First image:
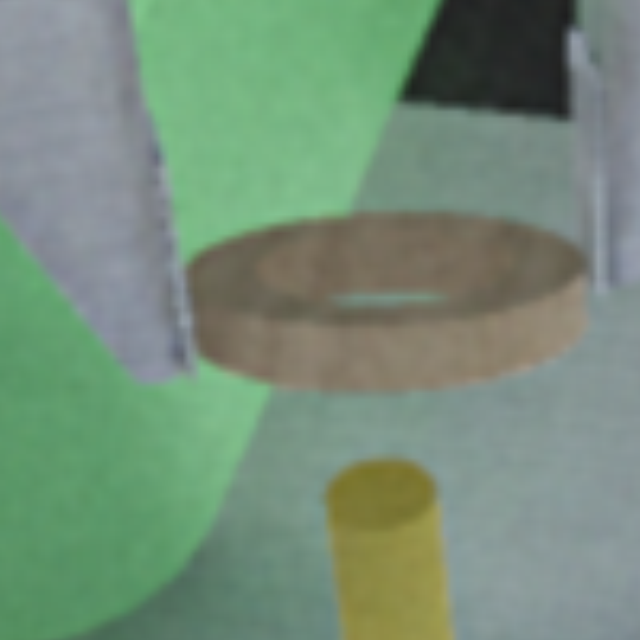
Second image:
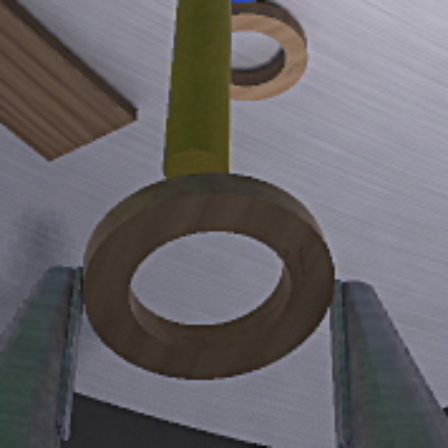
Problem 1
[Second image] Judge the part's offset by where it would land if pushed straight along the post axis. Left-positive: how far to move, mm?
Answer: 1 mm
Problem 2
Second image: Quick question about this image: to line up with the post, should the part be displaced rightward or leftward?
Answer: It should be displaced leftward.
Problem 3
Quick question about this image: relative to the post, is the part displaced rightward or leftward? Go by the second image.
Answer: It's displaced rightward.
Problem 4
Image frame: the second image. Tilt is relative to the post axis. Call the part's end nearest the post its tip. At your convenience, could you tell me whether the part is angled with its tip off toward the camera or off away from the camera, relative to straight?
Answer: Away
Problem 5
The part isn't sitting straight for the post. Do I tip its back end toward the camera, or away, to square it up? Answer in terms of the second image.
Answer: Away
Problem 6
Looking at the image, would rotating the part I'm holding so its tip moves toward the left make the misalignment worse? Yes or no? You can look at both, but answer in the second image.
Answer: Yes
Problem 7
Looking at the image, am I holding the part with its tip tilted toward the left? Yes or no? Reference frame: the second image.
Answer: Yes
